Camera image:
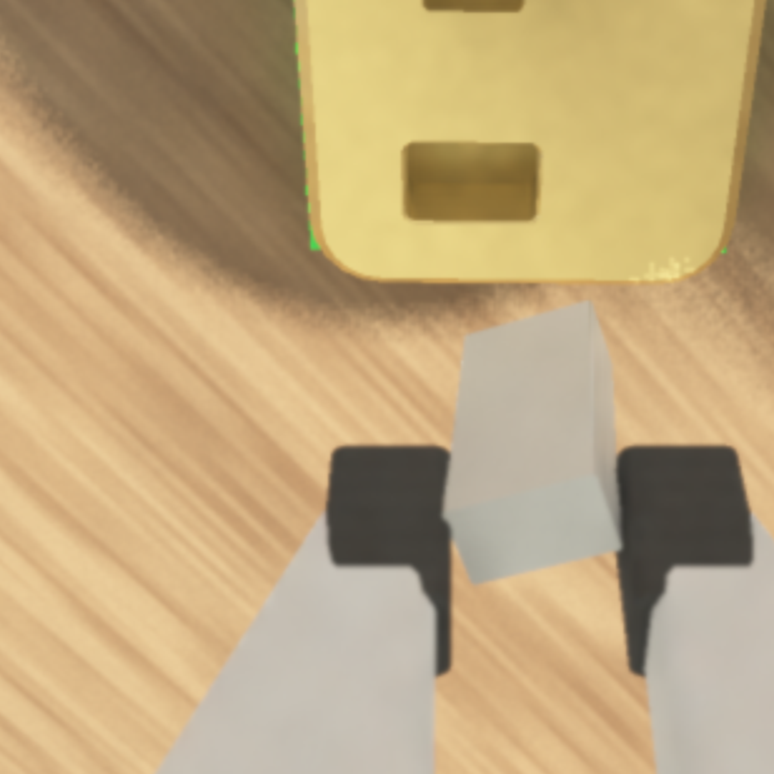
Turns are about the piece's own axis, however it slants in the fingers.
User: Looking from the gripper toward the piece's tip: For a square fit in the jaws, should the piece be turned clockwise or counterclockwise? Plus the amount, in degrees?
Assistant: Clockwise, 19 degrees

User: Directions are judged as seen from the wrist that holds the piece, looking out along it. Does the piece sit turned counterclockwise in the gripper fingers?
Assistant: Yes

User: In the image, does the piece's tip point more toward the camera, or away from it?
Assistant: Away

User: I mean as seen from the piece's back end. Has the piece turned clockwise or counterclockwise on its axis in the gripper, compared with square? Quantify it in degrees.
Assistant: Counterclockwise, 19 degrees
